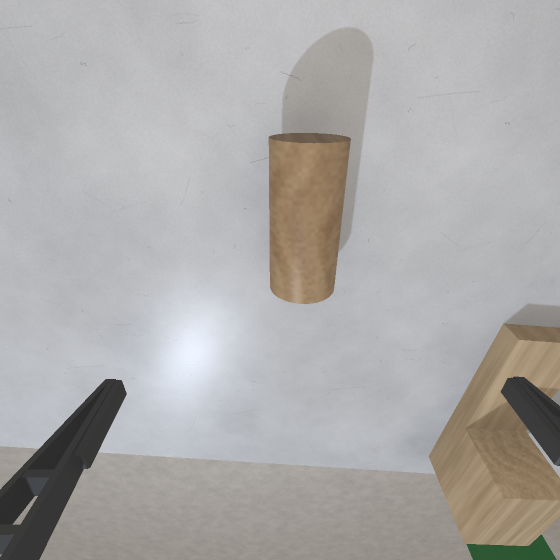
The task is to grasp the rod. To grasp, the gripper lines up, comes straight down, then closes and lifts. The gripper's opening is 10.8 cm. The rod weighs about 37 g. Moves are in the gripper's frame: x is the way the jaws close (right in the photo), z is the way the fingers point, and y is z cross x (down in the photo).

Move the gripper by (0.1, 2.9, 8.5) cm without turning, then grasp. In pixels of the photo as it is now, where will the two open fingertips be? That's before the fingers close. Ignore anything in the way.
(202, 301) and (396, 300)

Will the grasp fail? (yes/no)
yes

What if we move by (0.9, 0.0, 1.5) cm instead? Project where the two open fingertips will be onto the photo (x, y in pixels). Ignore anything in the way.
(171, 348) and (501, 346)

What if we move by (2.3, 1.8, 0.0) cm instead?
(213, 425) and (556, 423)

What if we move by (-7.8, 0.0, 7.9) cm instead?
(33, 261) and (251, 260)
